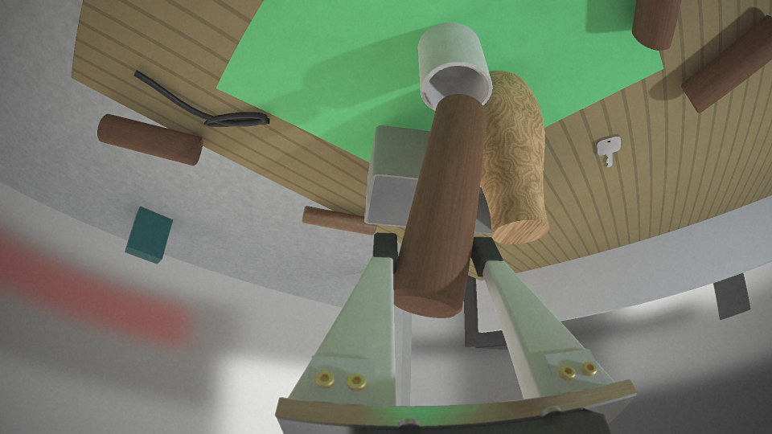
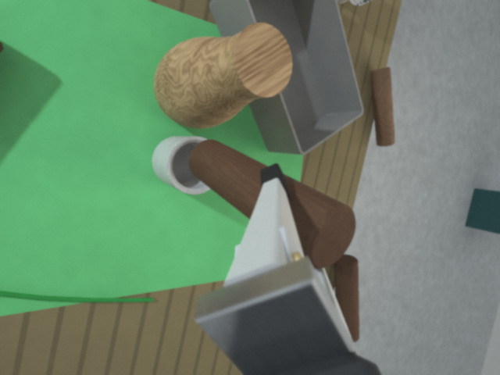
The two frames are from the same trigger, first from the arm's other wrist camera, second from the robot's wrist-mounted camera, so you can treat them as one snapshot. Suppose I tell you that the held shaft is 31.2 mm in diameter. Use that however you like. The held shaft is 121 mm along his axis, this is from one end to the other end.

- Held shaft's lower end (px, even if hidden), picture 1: (461, 112)
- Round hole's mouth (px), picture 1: (456, 90)
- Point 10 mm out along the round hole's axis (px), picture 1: (458, 101)
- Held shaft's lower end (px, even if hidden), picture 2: (207, 159)
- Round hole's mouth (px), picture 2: (196, 165)
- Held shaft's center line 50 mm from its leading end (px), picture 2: (244, 182)
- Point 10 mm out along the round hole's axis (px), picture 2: (201, 167)
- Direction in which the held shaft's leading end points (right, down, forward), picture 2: [-0.56, -0.35, 0.75]
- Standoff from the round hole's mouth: 12.4 mm
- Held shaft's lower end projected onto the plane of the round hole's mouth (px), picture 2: (200, 158)
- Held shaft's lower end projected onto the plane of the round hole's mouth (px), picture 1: (459, 98)

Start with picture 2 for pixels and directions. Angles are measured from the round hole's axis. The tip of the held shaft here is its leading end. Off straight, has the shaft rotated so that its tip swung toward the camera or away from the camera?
Toward the camera

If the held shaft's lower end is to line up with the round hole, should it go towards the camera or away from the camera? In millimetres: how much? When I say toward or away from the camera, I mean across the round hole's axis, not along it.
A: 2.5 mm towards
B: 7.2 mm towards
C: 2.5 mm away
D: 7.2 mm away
A

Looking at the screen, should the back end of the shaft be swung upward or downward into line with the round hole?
upward

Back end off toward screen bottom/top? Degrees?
Toward screen bottom, 11°

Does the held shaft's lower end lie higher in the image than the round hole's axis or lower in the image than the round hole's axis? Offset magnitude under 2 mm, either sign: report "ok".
Higher

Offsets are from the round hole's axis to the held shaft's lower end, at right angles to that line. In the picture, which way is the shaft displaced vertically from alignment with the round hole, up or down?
Up

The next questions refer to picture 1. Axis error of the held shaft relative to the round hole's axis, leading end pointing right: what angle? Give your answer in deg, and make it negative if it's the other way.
11

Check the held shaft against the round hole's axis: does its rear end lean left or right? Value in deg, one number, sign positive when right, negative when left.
-11
